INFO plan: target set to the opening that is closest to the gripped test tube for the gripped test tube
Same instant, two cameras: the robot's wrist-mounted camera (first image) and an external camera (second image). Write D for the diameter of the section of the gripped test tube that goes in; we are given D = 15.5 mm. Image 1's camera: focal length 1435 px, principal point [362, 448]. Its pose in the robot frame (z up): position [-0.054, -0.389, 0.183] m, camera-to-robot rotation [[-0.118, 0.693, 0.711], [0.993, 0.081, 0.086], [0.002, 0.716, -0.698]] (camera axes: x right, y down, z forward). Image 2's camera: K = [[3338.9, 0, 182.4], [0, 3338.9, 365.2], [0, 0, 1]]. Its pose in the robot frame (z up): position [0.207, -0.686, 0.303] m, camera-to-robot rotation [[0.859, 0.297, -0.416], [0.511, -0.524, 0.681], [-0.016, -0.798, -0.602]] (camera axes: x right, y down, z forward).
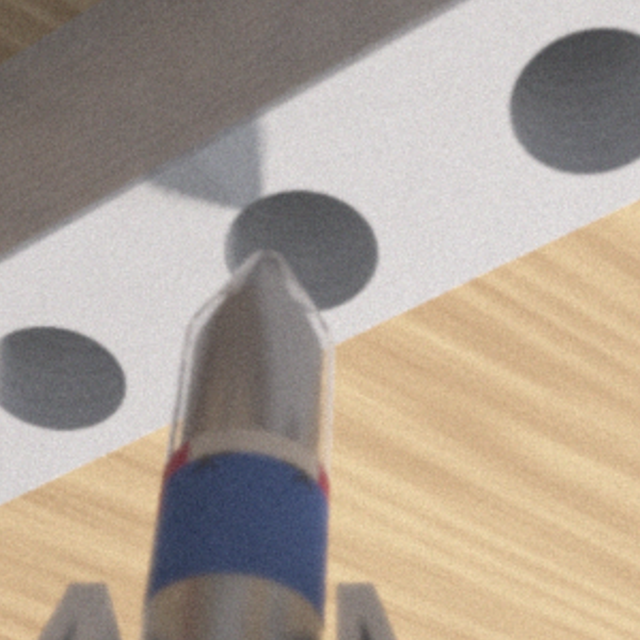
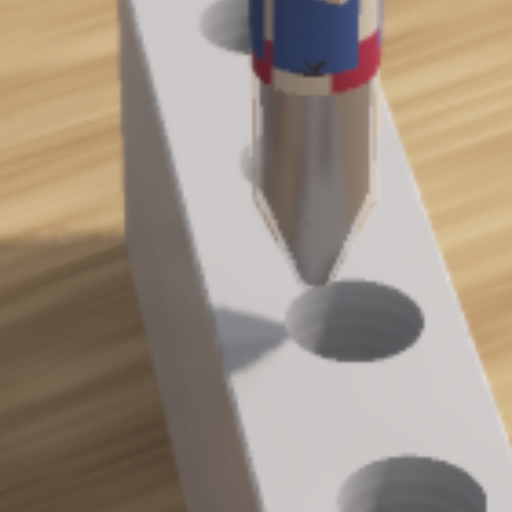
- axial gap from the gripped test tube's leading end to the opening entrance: 6.8 mm

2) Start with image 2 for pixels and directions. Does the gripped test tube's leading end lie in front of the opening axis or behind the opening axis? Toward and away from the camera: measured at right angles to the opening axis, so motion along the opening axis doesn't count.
in front

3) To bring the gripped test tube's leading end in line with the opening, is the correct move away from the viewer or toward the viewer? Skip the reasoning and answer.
away
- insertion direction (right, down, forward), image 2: [0.02, 0.80, 0.60]
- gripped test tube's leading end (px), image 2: [314, 283]
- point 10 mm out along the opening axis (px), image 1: [298, 311]

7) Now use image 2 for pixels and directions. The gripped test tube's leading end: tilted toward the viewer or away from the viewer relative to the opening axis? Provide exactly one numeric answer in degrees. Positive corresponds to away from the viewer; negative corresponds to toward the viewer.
1
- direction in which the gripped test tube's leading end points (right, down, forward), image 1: [0.01, -0.72, 0.70]
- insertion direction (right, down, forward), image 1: [0.00, -0.72, 0.70]
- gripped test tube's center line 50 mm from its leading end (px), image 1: [232, 635]
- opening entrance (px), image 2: [354, 320]
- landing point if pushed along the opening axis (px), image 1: [269, 225]
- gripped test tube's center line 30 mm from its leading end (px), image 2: [315, 81]
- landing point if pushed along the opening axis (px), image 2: [314, 327]

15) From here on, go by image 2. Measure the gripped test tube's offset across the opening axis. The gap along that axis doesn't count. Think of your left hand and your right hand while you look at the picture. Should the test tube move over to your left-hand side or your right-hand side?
It should move over to the right-hand side.

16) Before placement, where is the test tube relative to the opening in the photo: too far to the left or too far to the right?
It's too far to the left.
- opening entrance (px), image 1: [301, 254]
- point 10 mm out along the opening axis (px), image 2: [355, 256]
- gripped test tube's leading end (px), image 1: [267, 263]
